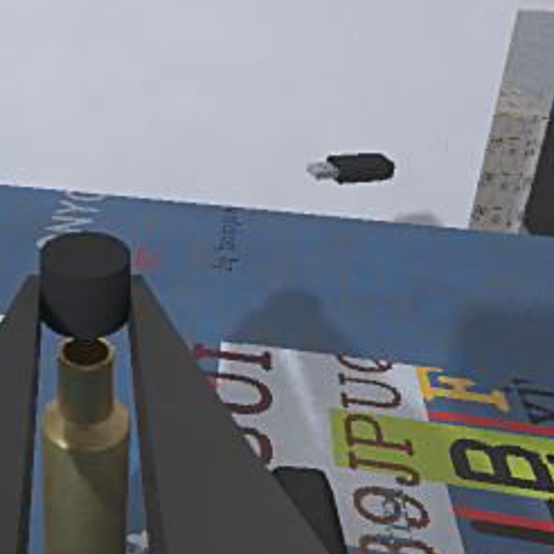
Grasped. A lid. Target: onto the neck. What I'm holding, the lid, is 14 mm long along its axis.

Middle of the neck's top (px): [85, 351]
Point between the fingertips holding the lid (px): [84, 294]
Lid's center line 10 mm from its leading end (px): [85, 271]
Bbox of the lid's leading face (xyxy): [41, 289, 129, 340]
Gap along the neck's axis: 7.4 mm
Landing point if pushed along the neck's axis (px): [85, 343]

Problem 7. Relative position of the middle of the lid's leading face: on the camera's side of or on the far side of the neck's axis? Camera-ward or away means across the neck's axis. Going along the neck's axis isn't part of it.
Far side

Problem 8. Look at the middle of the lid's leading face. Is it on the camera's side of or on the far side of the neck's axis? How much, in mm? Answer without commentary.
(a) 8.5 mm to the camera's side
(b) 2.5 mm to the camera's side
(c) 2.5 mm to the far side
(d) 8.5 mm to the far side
c

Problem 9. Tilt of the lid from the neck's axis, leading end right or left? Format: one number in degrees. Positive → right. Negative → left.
0

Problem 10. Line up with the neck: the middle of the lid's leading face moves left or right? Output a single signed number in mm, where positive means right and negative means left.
+0.2
